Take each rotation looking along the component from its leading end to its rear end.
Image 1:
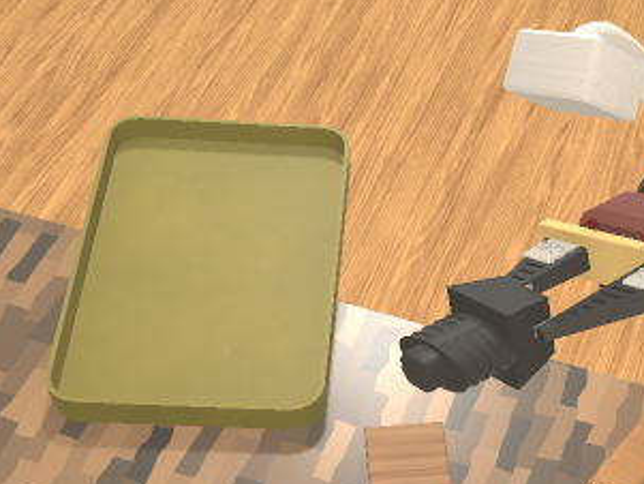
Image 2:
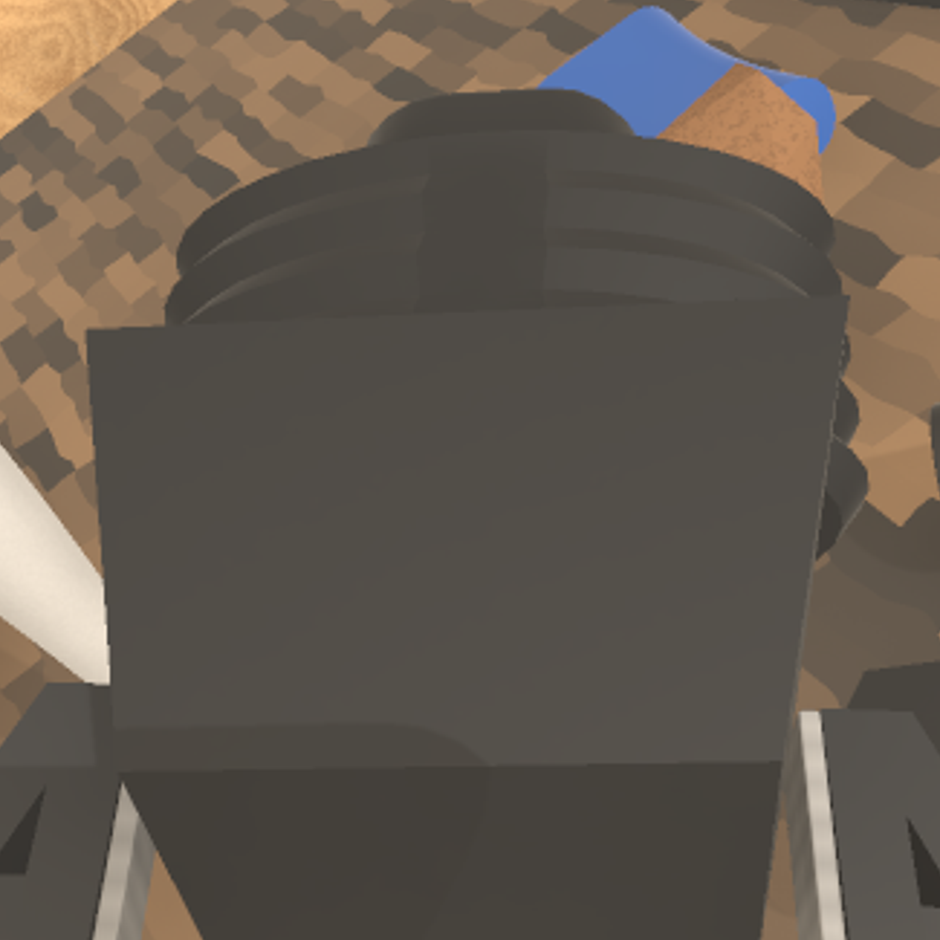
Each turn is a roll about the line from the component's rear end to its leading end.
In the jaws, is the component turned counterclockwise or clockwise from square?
Clockwise
